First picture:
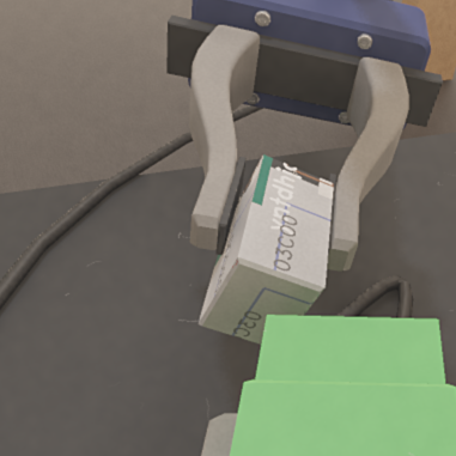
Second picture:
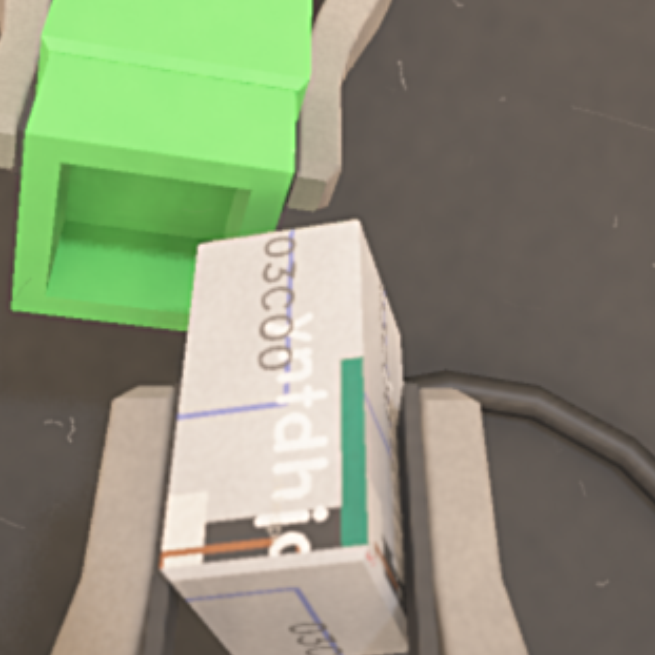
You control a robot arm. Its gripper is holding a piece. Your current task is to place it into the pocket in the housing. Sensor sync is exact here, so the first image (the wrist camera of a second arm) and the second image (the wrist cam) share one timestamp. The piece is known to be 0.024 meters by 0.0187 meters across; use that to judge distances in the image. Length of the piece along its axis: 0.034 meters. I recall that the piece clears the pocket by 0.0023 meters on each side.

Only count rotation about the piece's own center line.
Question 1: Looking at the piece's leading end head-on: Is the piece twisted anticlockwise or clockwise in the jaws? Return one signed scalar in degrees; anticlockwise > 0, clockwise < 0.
-15.2
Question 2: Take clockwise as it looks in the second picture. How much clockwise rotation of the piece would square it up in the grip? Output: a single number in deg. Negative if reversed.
+15.2
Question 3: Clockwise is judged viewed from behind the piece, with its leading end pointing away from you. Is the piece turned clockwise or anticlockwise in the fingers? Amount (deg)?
anticlockwise, 15.2 deg
